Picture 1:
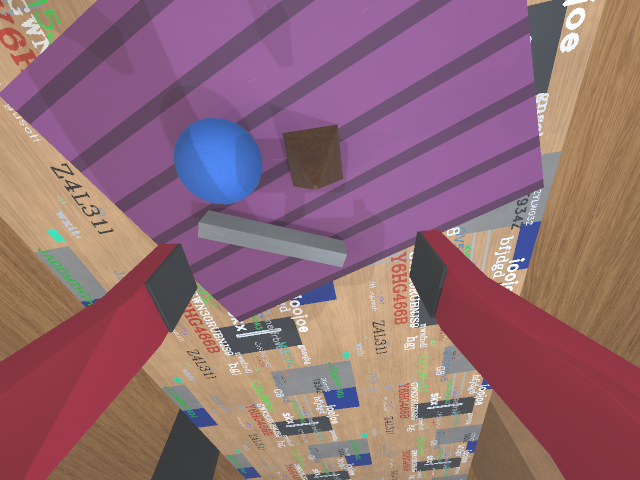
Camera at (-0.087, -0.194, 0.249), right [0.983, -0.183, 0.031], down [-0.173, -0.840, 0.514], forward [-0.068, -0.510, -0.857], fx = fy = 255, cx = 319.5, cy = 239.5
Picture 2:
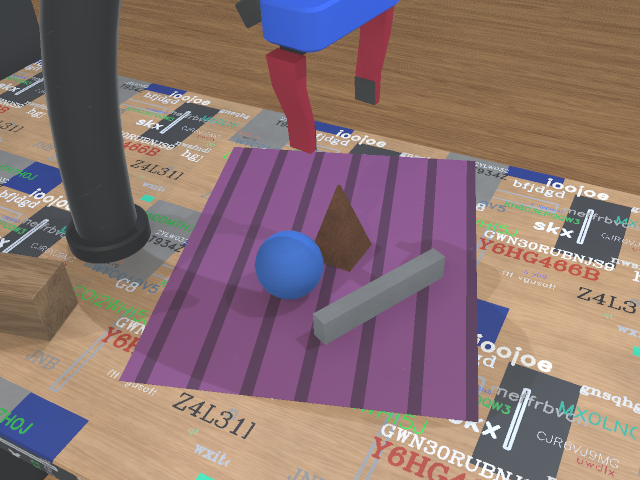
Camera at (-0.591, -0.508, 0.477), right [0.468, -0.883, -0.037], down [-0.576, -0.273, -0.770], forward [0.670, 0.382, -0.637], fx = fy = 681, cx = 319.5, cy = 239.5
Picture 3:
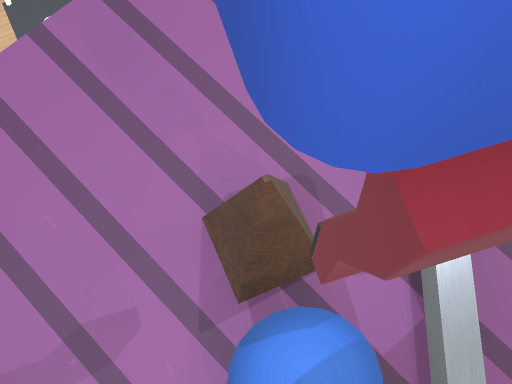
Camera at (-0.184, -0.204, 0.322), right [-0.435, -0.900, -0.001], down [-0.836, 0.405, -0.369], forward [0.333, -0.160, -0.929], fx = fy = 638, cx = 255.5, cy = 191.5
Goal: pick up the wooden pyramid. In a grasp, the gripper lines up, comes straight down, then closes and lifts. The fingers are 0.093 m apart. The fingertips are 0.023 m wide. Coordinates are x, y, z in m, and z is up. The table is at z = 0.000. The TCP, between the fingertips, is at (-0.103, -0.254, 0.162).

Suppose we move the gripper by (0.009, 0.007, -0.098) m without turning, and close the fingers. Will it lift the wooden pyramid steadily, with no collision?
Yes
